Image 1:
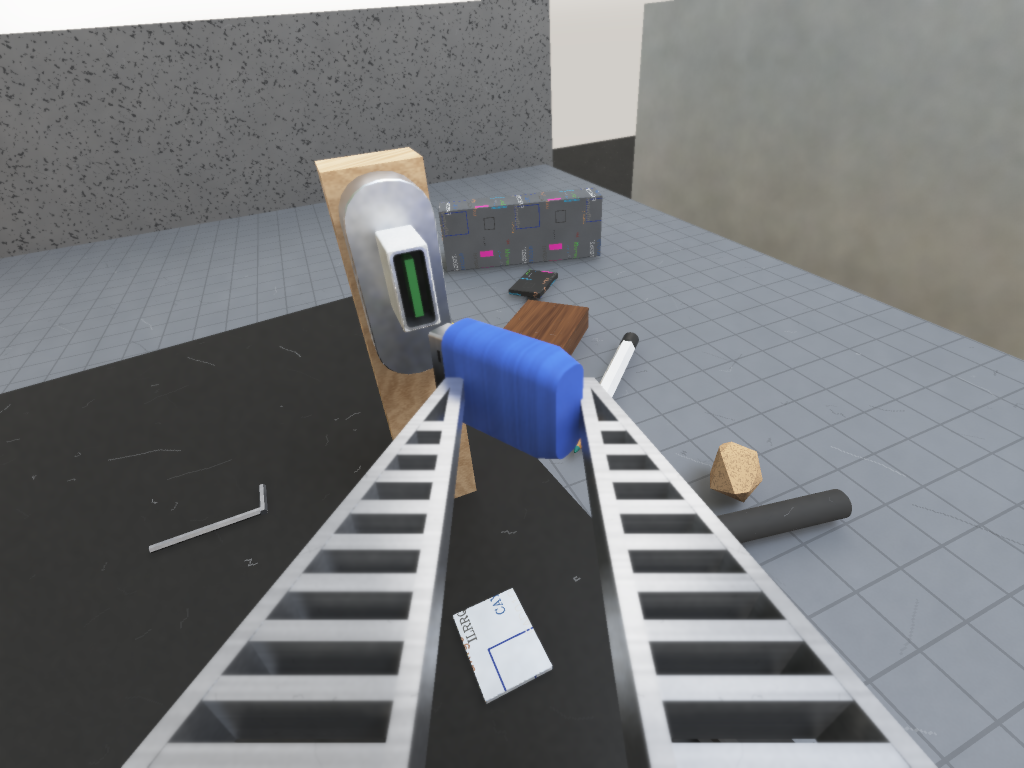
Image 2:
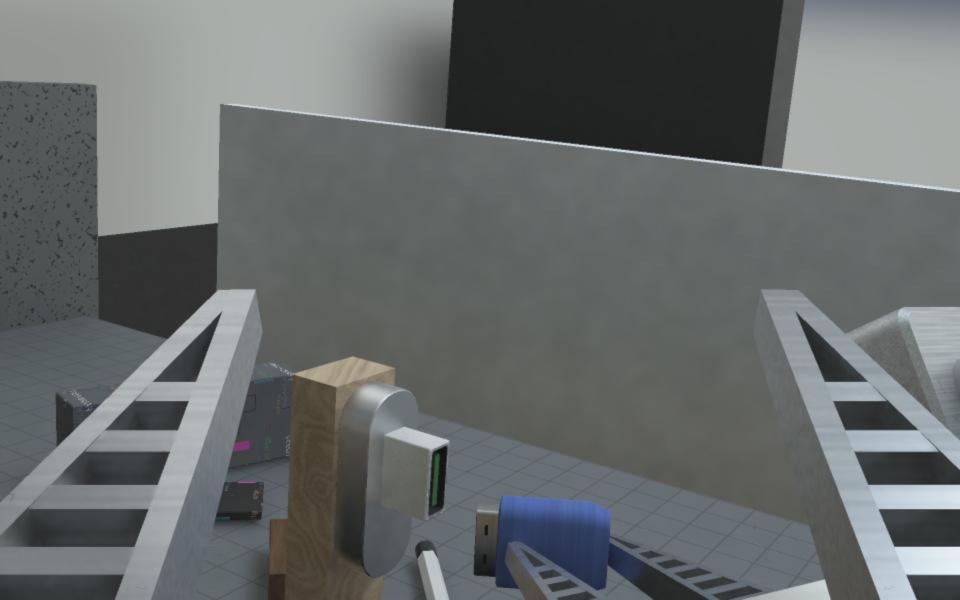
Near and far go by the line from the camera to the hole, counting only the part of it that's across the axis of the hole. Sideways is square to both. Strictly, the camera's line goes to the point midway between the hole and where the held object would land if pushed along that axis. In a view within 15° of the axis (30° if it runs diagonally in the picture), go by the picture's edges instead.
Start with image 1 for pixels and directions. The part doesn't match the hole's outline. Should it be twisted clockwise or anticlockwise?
anticlockwise

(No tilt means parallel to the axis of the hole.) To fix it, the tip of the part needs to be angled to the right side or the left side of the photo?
It needs to be angled to the right side.

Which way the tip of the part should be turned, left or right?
It should be turned to the right.

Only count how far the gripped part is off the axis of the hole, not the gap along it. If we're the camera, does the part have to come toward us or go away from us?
toward us
